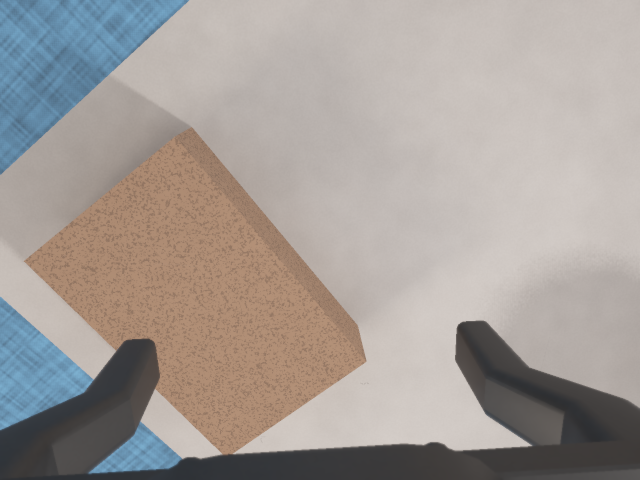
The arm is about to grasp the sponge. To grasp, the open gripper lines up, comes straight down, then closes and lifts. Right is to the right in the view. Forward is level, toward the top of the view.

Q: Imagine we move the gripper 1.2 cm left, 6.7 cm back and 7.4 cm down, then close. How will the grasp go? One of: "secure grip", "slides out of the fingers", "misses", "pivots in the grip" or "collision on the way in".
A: slides out of the fingers
